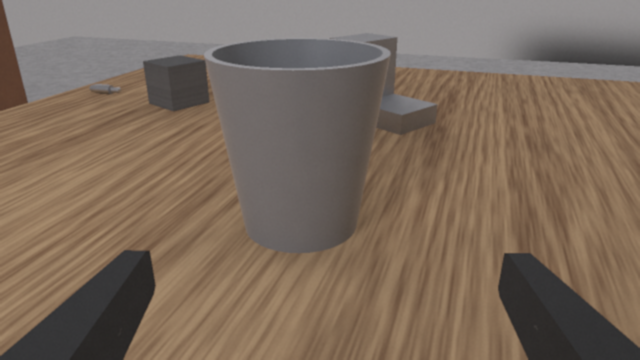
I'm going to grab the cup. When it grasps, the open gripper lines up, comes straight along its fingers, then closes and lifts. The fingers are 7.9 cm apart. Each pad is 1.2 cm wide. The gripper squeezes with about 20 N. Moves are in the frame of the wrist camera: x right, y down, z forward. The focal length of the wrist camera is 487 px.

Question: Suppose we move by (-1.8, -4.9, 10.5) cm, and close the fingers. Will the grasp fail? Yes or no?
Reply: Yes

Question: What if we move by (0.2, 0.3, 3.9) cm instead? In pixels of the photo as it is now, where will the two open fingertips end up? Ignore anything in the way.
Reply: (203, 256) and (460, 258)

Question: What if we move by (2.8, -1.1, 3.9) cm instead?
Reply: (287, 210) and (544, 212)

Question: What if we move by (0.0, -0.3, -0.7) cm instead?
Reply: (142, 261) and (512, 264)
